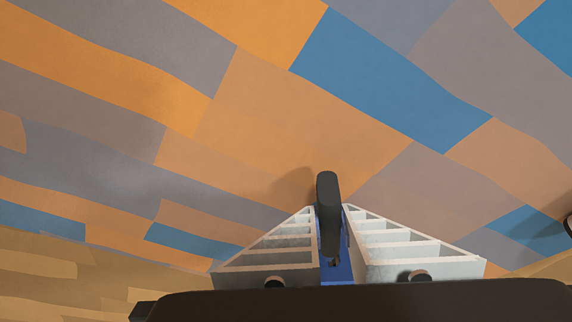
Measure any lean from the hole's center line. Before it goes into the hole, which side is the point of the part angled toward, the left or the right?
It's angled toward the left.
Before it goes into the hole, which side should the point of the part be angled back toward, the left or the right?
It should be angled back toward the right.
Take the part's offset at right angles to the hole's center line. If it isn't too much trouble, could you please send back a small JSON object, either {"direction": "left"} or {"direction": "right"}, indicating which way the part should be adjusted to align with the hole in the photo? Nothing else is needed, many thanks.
{"direction": "right"}
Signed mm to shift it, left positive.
-2 mm
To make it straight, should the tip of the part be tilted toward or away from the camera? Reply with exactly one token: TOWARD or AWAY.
TOWARD
